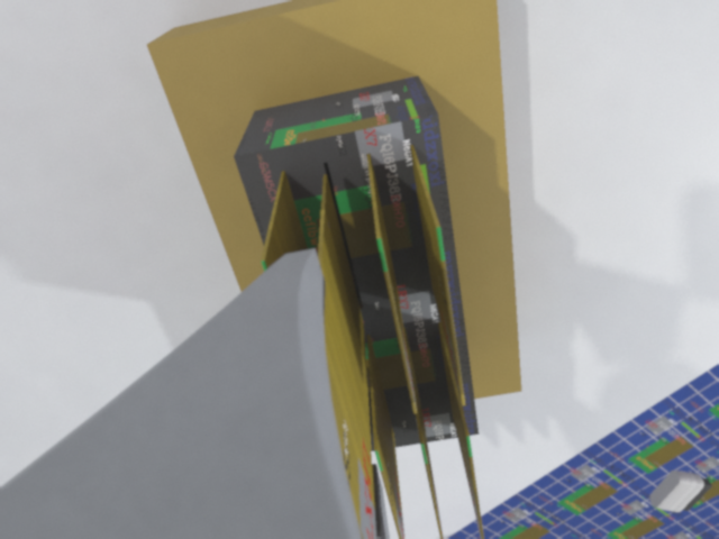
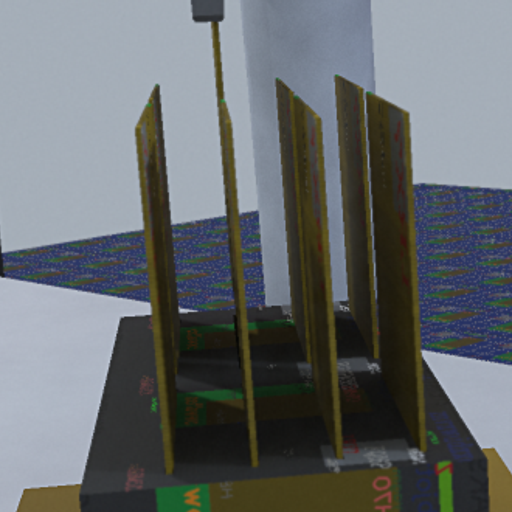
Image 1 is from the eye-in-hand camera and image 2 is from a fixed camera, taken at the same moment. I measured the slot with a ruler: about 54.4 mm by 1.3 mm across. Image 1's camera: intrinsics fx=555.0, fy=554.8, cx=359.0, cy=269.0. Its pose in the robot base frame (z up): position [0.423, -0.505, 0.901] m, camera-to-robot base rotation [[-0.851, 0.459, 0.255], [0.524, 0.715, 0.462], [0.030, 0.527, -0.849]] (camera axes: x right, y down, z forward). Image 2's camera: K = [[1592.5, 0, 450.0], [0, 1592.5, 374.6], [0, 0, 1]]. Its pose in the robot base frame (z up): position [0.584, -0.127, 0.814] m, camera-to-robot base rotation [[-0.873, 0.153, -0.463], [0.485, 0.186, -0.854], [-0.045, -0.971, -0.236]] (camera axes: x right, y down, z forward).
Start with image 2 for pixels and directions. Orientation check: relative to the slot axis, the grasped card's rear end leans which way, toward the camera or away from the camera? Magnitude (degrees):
0°

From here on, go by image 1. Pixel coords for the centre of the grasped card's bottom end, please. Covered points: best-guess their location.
(345, 255)

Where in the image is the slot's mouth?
(344, 241)

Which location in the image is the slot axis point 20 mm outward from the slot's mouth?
(345, 274)

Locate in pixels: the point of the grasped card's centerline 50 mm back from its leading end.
(346, 365)

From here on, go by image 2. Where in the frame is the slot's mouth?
(239, 339)

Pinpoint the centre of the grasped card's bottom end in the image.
(236, 298)

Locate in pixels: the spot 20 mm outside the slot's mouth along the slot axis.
(231, 244)

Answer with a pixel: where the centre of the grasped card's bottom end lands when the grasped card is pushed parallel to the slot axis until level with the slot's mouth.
(239, 339)

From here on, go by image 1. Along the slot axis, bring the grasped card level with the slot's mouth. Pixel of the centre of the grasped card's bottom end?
(345, 241)
